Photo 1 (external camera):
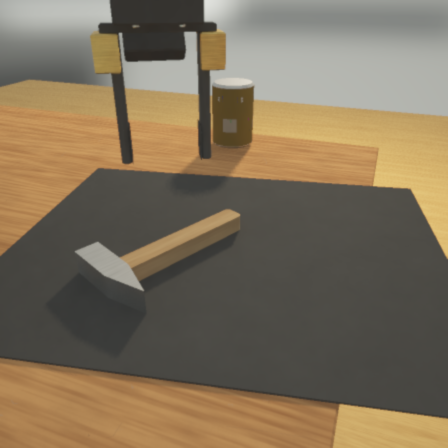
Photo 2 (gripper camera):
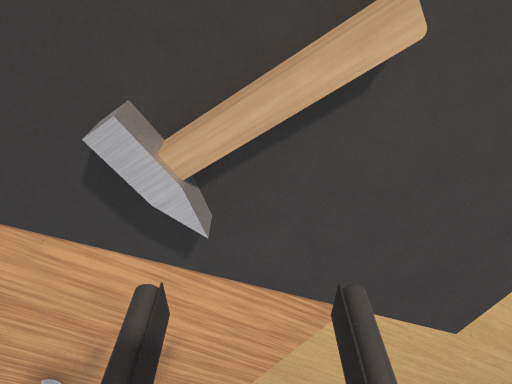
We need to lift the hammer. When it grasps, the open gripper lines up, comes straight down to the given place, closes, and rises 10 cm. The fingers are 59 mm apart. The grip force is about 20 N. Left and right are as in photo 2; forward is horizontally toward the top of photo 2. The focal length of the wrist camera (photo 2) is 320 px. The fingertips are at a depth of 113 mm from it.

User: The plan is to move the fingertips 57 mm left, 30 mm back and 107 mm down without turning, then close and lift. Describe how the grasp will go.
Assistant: It's held firmly, and lifts cleanly.

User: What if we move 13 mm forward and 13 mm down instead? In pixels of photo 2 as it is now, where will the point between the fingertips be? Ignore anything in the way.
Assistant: (250, 246)

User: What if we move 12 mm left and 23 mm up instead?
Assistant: (209, 365)

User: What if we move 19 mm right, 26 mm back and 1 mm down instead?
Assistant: (297, 336)

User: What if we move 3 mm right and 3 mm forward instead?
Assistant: (259, 294)

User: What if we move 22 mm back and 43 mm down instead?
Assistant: (251, 253)

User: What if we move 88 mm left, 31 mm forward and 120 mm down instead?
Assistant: (105, 98)
